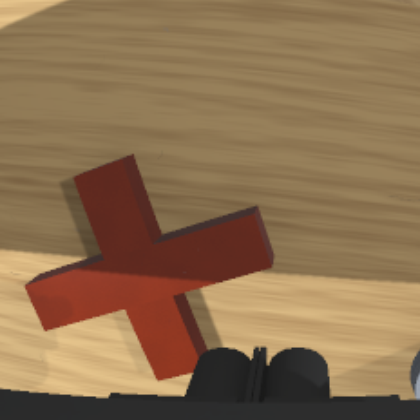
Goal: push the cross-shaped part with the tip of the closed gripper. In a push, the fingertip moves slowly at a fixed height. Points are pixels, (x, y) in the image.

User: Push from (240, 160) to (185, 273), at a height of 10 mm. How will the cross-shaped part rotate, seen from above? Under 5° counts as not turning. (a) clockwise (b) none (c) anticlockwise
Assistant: a
